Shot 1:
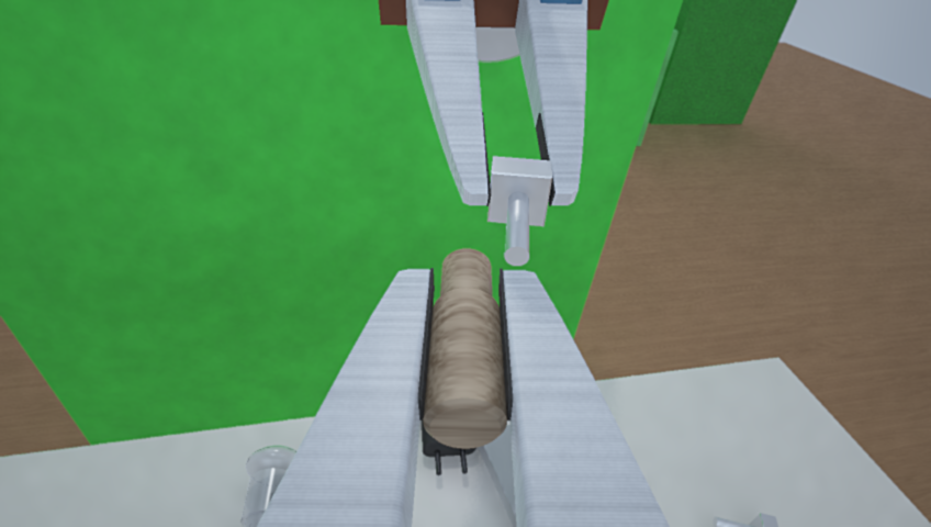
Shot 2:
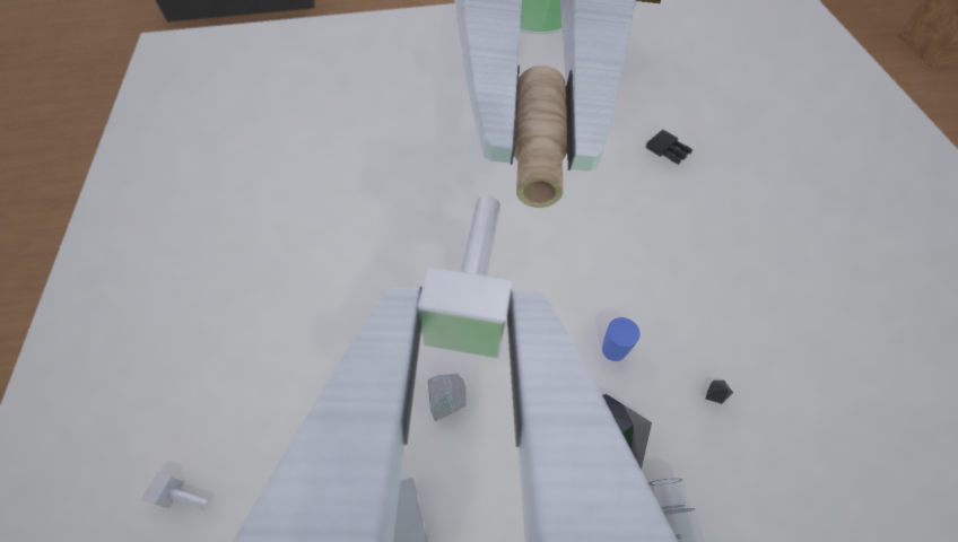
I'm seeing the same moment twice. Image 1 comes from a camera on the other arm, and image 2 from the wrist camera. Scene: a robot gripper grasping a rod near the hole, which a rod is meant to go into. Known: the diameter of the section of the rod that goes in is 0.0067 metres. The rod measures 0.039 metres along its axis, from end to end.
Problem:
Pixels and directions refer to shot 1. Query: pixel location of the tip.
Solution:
(516, 256)

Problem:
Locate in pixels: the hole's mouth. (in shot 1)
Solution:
(466, 267)

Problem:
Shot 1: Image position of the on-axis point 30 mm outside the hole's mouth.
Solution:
(467, 205)

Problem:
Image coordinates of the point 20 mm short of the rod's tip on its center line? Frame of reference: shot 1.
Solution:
(518, 215)

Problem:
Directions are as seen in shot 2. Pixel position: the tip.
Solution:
(488, 204)

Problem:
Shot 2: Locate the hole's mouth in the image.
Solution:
(539, 193)

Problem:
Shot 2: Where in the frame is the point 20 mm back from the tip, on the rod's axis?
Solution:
(475, 265)

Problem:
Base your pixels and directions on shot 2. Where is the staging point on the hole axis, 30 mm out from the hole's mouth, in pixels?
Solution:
(538, 286)

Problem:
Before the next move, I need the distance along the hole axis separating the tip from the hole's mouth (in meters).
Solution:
0.0055 m

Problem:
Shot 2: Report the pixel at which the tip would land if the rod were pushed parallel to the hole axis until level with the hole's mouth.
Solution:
(489, 189)

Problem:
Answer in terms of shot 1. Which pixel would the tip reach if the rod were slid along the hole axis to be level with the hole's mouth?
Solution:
(518, 269)

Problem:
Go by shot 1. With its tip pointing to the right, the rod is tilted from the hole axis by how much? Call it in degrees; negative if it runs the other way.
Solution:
-5.3

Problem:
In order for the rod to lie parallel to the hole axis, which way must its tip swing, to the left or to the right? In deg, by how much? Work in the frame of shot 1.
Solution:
Right, 5.3°

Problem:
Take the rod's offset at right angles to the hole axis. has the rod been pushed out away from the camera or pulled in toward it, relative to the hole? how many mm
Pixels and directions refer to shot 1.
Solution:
pushed out away from the camera, 1.7 mm

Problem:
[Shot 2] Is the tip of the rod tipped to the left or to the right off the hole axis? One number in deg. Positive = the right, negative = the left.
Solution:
5.2

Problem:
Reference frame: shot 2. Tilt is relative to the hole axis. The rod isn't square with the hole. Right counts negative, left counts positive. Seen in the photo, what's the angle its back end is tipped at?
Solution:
5.2°
